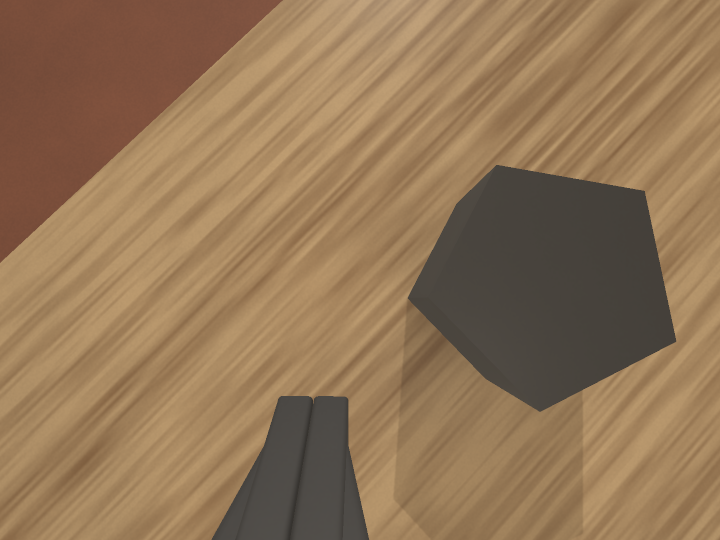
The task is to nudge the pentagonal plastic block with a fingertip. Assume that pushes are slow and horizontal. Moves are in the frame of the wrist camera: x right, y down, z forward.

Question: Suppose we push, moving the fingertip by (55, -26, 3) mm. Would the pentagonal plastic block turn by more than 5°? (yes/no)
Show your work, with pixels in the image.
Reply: The push goes from (314, 419) to (532, 311).
In the image, it goes mostly right.
The center of mass is at (523, 282). Projected to the push's height, it's at (532, 281).
The push's line passes below the center of mass.
Pushing right, below the center of mass, turns it counterclockwise.
Answer: yes
